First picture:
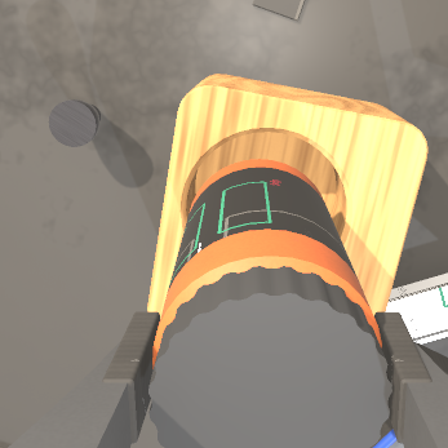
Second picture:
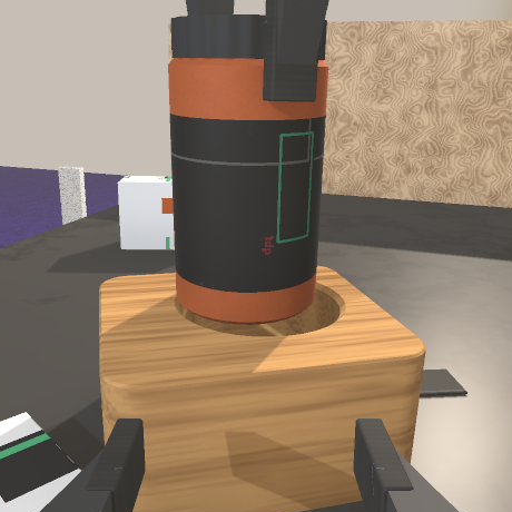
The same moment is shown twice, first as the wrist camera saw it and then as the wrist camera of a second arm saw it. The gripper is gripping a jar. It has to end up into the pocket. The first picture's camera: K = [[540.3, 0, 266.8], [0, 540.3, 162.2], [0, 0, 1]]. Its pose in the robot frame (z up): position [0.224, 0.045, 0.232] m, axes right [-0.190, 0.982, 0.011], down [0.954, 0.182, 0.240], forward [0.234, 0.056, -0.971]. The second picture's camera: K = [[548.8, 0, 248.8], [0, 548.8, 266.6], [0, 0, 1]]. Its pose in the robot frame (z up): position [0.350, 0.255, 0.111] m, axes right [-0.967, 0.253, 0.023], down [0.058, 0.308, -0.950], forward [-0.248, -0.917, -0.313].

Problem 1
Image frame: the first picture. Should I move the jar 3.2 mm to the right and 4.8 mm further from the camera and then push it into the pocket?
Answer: No. That move goes the wrong way. Shift the jar 3.2 mm to the right and 4.8 mm nearer to the camera. Then guide it straight in.

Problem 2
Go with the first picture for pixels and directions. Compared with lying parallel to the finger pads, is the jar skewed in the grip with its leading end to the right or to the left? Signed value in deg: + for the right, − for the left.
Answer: -2
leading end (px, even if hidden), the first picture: [258, 225]
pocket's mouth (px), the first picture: [266, 212]
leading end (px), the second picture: [245, 296]
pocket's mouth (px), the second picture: [259, 300]
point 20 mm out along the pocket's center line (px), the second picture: [261, 251]
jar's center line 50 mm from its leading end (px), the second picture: [247, 171]
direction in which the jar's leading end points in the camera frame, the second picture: [-0.01, 0.94, 0.35]
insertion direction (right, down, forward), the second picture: [-0.02, 0.95, 0.31]
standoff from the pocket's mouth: 1.2 mm
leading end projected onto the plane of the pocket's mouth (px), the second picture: [245, 299]
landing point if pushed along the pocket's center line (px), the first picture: [258, 224]
